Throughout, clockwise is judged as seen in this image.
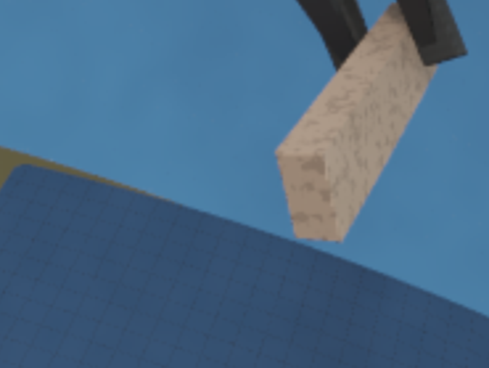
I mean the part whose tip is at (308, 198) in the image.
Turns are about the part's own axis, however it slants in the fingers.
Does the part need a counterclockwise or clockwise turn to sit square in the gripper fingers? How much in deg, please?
counterclockwise, 18°

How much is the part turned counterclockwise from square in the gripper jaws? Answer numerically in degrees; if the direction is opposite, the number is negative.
-18
